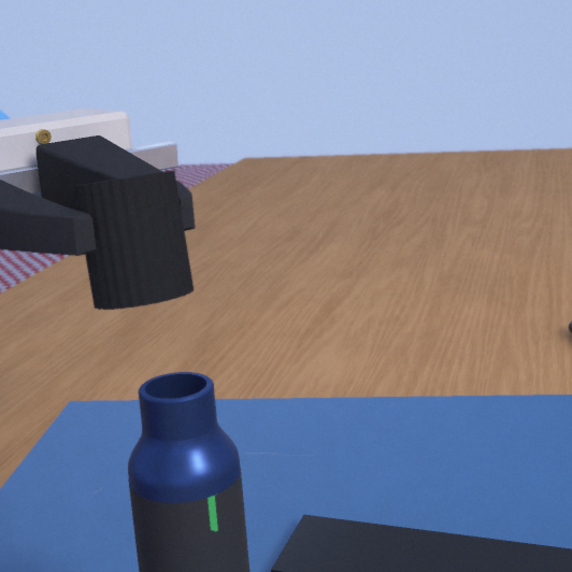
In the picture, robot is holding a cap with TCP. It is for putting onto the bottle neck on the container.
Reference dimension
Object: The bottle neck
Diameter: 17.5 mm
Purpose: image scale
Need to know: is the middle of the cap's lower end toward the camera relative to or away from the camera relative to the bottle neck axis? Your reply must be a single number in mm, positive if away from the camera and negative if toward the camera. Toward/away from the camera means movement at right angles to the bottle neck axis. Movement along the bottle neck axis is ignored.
10.8

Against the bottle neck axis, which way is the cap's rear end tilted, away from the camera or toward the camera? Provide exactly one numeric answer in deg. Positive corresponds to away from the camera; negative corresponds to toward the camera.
9

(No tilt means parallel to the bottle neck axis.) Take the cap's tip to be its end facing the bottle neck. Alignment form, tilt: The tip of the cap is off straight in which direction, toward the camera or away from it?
The tip is off straight by 9° toward the camera.

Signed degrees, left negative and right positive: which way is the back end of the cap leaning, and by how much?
-3°

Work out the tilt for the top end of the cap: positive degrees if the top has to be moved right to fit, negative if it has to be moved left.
+3°

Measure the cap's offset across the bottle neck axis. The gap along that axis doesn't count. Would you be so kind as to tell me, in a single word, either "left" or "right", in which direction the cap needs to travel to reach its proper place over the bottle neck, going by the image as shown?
right

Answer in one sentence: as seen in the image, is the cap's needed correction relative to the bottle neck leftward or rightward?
Its needed correction is rightward.

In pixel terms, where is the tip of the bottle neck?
(175, 385)

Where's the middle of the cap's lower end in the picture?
(144, 298)

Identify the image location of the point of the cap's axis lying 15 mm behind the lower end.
(133, 236)

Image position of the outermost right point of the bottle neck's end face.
(213, 381)

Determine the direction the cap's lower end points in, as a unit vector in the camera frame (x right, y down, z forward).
[0.16, 0.99, 0.06]

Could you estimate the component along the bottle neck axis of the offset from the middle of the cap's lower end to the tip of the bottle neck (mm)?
18.5 mm

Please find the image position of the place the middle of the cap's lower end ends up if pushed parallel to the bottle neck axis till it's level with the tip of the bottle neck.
(152, 371)

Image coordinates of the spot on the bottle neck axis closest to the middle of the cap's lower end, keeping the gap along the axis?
(167, 309)
